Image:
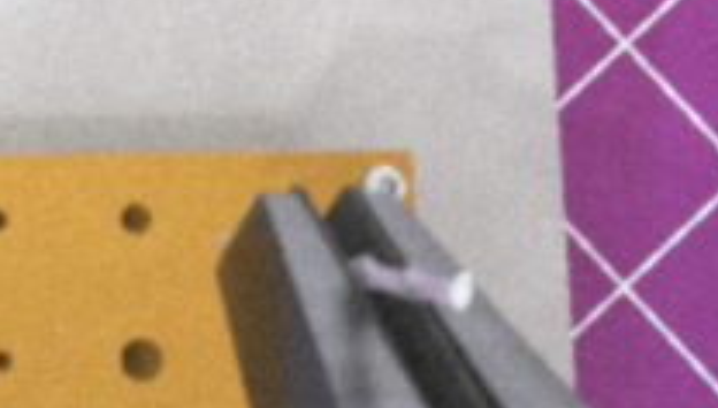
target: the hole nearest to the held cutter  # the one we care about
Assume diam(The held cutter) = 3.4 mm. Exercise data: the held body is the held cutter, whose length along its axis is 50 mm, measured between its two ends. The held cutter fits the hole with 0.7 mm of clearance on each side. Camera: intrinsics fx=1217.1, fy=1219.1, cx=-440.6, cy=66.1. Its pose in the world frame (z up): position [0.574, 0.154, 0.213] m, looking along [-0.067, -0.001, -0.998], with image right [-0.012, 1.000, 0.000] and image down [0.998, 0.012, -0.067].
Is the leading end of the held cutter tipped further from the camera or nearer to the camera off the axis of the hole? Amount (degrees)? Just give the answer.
Further, 7°

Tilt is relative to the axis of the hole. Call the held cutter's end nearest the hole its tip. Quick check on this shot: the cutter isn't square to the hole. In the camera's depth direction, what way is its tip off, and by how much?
Away from the camera, 7°

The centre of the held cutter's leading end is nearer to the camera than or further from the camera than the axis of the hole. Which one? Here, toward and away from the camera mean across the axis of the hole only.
Nearer

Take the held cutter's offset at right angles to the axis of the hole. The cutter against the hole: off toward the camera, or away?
toward the camera

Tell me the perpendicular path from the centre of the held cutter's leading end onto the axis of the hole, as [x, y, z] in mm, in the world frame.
[-1.6, 1.6, 0.0]

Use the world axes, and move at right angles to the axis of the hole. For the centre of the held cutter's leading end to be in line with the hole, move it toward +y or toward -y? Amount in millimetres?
+y, 2 mm

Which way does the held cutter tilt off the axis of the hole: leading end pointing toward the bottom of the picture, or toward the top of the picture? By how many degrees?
Up, 1°

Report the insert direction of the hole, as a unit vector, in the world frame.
[0.00, 0.00, -1.00]

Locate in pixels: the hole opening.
[136, 219]

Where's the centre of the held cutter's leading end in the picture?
[229, 243]

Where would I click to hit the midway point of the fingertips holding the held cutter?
[296, 222]

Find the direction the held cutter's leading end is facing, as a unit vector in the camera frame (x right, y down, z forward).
[0.13, 0.06, 0.99]

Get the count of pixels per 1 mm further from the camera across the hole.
6.5

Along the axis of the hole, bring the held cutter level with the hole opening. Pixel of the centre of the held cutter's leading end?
[125, 229]
